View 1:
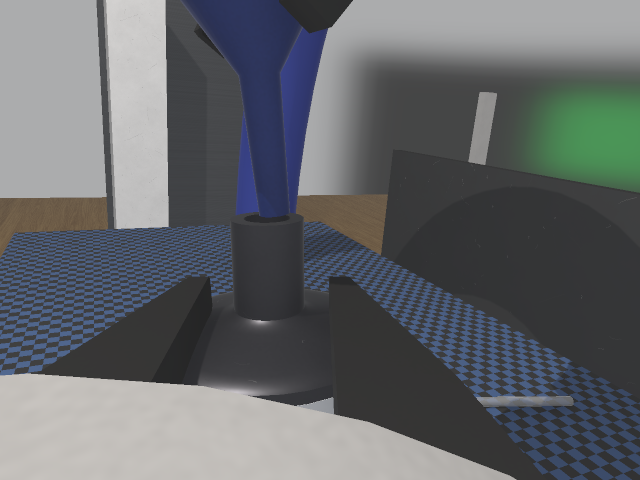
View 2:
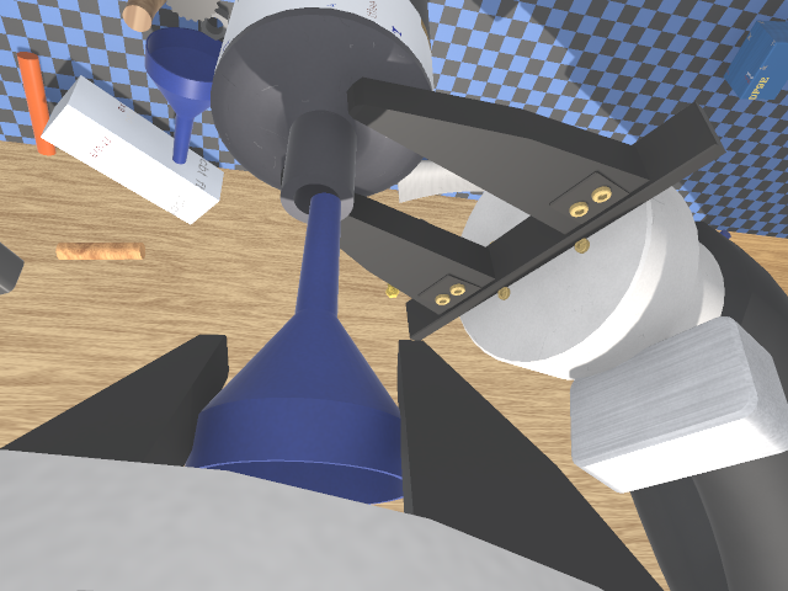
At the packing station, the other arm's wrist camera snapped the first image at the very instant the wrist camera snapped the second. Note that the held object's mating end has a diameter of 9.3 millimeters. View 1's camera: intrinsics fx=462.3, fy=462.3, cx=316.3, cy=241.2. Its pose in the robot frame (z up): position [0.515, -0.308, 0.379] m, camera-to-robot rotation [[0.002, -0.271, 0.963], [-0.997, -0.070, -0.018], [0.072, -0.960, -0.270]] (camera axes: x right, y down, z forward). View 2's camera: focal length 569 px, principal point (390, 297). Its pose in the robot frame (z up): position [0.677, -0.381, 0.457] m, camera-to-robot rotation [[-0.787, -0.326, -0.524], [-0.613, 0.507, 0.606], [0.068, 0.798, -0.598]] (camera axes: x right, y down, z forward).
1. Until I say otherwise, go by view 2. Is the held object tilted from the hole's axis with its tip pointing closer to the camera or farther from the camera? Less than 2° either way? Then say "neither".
Closer
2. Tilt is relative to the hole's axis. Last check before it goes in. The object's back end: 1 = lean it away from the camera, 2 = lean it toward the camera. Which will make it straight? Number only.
2
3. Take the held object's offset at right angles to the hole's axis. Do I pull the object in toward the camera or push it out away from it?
Push it out away from the camera, 1.1 mm.
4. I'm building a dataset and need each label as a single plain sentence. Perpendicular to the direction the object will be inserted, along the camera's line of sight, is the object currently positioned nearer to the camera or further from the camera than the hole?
It is positioned nearer to the camera.
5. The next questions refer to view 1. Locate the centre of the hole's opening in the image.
(267, 218)
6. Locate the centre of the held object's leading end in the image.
(274, 213)
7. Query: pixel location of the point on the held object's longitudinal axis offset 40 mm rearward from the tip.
(255, 33)
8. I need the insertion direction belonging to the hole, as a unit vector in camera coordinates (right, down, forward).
[0.00, 0.97, 0.24]
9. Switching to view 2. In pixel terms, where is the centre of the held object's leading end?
(325, 202)
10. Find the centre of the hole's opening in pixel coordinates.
(317, 200)
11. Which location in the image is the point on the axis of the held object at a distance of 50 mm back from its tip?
(308, 400)
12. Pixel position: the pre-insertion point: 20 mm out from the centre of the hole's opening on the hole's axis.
(310, 265)
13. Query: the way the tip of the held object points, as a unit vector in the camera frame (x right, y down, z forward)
[0.01, -0.87, 0.49]
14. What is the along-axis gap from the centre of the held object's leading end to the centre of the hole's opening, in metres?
0.0014 m
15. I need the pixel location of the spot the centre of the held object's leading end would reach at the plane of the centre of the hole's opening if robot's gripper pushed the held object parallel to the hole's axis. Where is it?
(326, 198)
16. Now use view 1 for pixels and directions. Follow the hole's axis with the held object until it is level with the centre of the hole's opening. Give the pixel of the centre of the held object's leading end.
(274, 219)
